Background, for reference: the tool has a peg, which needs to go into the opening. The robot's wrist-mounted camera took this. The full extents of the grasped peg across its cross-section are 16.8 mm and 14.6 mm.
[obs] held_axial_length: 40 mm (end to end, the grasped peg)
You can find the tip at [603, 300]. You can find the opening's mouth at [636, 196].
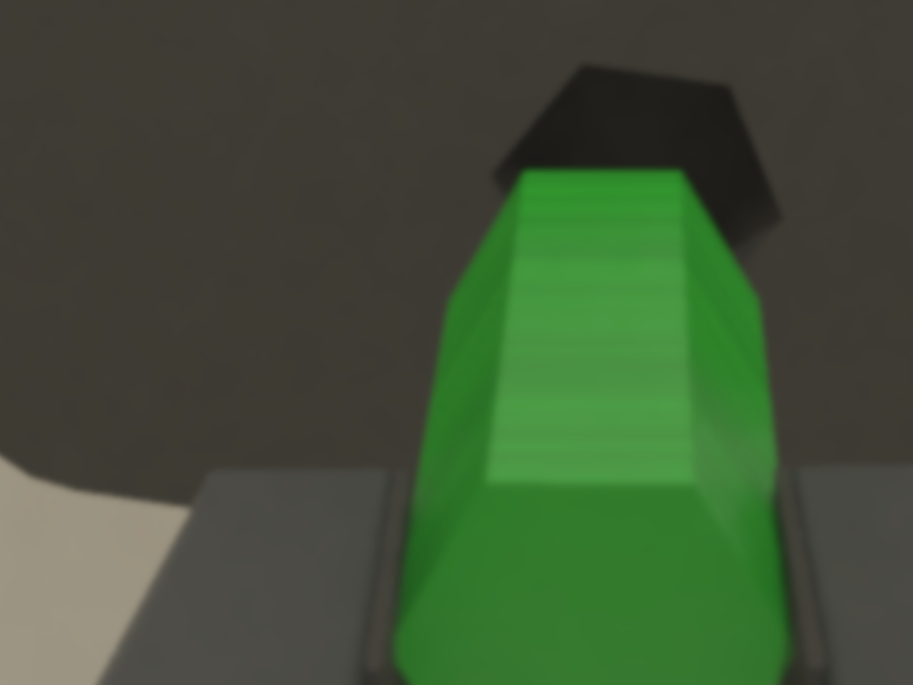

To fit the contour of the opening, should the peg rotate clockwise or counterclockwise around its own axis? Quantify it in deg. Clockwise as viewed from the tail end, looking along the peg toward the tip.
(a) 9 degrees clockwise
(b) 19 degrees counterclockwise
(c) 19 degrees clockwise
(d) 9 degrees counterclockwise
a

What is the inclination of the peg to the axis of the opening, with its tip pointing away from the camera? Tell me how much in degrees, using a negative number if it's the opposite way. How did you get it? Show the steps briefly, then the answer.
Tip at [603, 300]
30 mm back along its center line: [595, 539]
If it were straight, that would be at [595, 539]
The difference has a component of 0.0 px farther from the camera
At about 21.07 px/mm, that's 0.0 / 21.07 = 0.0 mm
Its tail end leans asin(0.0 / 30) = 0° that way
So: 0

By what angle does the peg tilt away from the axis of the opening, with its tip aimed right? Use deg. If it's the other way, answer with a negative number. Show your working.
Tip at [603, 300]
30 mm back along its center line: [595, 539]
If it were straight, that would be at [595, 539]
The difference has a component of 0.0 px left
At about 22.49 px/mm, that's 0.0 / 22.49 = 0.0 mm
Its tail end leans asin(0.0 / 30) = 0° that way
So: 0

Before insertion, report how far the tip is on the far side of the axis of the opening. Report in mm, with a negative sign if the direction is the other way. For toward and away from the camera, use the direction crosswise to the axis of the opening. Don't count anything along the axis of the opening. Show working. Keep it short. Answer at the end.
Tip at [603, 300], opening at [636, 196]
Gap along the axis ≈ 12.8 mm
Pushed straight in, it lands at [606, 223]
Its miss has a component of 27.9 px farther from the camera
Scale that way ≈ 16.34 px/mm
Offset = 27.9 / 16.34 = 1.7 mm
So: 1.7

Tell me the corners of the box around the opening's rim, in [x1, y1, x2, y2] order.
[497, 65, 777, 325]

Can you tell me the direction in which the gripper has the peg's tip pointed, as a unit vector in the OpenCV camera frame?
[0.04, -0.18, 0.98]

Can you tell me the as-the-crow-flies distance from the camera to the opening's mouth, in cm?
17.6 cm
